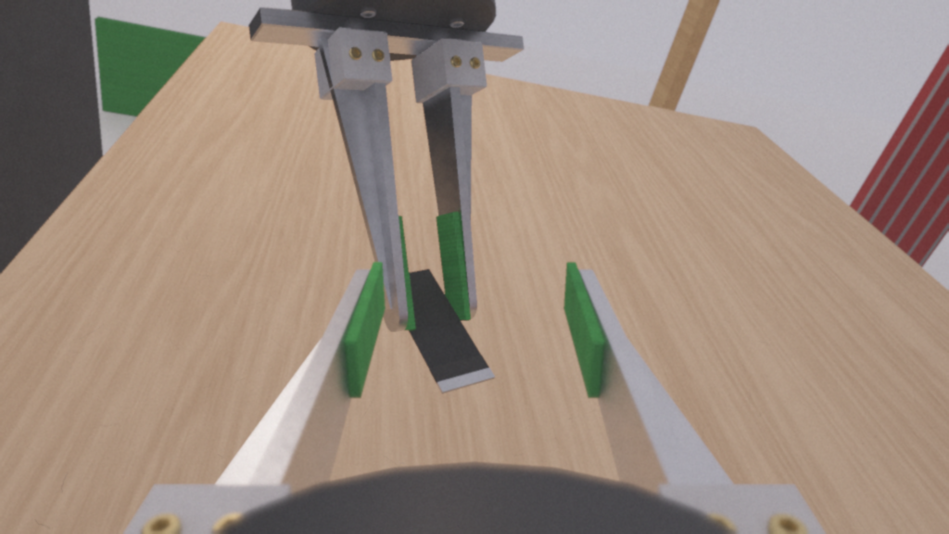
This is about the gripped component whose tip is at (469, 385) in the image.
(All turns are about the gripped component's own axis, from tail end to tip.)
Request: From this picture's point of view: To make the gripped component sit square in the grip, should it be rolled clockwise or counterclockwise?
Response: clockwise
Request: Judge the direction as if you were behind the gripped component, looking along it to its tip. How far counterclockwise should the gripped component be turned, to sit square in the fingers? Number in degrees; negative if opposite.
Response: 5
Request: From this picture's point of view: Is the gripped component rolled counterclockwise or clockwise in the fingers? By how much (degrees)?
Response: 5° counterclockwise
